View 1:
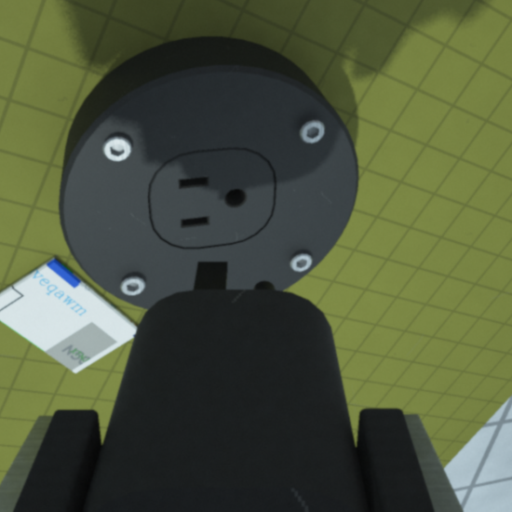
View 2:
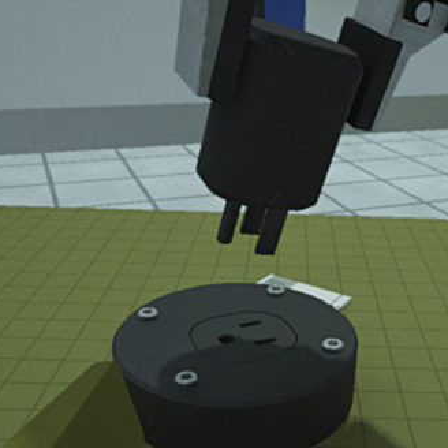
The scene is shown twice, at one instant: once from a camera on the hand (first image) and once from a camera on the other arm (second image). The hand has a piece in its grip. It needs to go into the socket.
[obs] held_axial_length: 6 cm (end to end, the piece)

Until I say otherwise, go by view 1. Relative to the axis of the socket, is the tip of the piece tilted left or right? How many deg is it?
Right, 10°
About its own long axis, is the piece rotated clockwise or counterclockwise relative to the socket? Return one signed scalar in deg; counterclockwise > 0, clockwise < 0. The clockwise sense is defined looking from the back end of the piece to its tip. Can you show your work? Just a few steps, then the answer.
Across its tip, its midline runs from x=199, y=288 to x=274, y=288
Matched to the socket, that would run from x=199, y=288 to x=274, y=288
So it's rolled about 0°
So: 0
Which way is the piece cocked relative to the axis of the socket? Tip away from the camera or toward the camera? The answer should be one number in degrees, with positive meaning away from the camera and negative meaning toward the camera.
13
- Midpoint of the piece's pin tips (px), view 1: x=237, y=288
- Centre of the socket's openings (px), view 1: x=213, y=200
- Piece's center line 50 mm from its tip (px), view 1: x=228, y=506
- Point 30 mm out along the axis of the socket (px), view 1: x=235, y=279
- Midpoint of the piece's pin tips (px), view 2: x=241, y=243
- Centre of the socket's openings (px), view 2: x=243, y=335
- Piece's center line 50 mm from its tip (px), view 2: x=289, y=77
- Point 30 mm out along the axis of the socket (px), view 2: x=242, y=249
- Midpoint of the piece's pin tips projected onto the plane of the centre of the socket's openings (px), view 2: x=242, y=333
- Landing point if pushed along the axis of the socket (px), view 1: x=213, y=203
